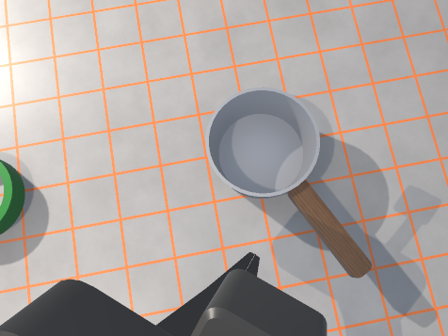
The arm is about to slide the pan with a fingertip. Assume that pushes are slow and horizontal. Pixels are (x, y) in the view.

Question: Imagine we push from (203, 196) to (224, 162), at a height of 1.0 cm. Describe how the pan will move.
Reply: It slides, and turns clockwise by about 10° (seen from above).
